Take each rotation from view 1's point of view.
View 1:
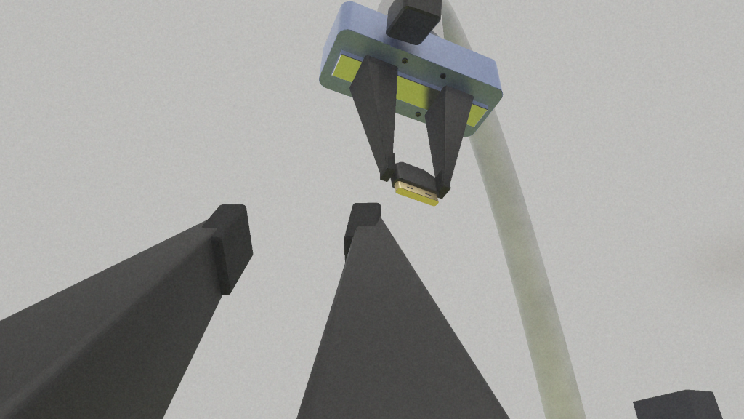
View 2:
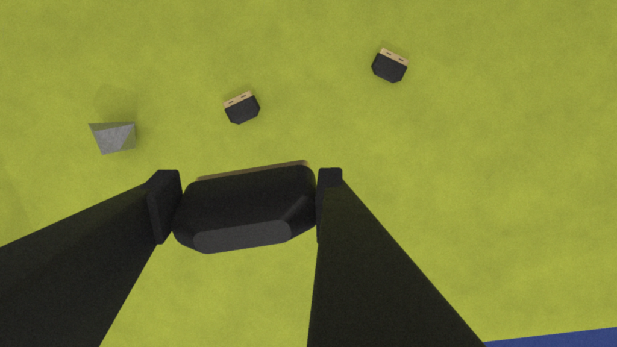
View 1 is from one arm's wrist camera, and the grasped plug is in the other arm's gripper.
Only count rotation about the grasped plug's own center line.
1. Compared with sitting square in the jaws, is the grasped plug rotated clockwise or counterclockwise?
Clockwise
